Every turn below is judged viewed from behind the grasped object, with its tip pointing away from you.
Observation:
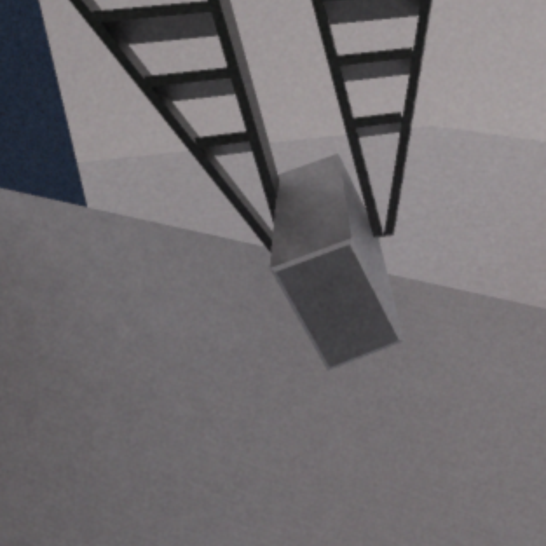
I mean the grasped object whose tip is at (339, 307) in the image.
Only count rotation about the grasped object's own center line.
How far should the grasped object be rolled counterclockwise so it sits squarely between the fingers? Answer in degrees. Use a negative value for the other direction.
+11
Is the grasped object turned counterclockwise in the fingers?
no
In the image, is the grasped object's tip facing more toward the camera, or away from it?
toward
